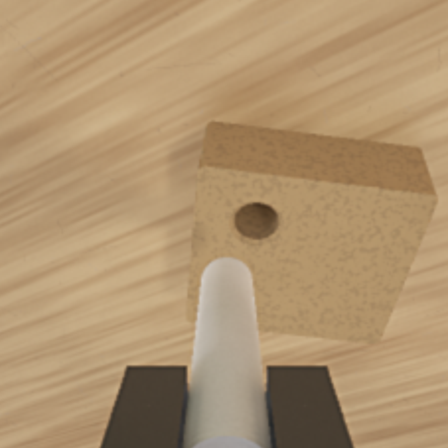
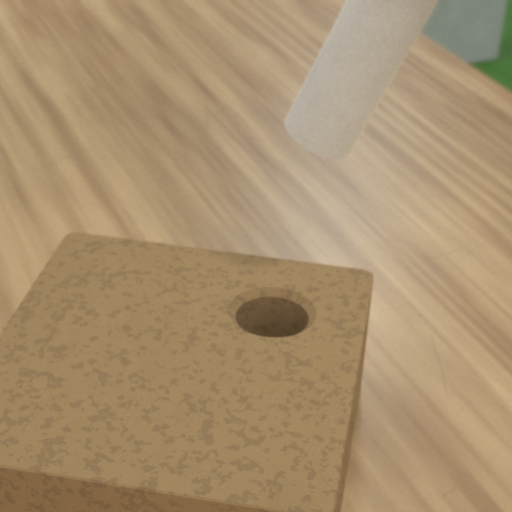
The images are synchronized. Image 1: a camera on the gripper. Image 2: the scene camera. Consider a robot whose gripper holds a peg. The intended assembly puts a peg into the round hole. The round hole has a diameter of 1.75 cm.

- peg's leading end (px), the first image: [226, 281]
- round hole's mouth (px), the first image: [256, 224]
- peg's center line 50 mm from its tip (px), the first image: [226, 350]
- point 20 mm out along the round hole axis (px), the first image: [254, 257]
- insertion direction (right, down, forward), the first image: [0.06, -0.69, 0.72]
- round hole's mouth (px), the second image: [272, 311]
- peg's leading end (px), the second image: [317, 136]
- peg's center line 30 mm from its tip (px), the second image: [381, 20]
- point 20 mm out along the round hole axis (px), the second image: [276, 238]
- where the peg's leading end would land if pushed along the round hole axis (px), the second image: [305, 293]
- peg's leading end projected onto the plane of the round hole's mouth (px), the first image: [234, 206]
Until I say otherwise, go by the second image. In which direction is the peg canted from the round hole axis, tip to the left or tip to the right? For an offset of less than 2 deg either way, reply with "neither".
left
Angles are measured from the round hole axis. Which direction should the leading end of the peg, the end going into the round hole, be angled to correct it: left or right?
right
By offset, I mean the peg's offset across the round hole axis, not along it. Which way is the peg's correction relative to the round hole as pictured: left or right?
Left
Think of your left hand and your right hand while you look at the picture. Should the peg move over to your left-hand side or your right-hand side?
It should move over to the left-hand side.
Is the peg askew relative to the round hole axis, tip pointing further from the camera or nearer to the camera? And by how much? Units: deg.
further, 4.0 deg
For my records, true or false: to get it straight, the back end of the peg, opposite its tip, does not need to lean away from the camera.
False
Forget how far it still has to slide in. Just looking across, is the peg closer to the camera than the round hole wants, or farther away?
farther away
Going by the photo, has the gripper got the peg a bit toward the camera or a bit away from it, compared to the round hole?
A bit away from the camera, 8.5 mm.
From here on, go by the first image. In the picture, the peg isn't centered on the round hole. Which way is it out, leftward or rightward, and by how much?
Leftward, 8.9 mm
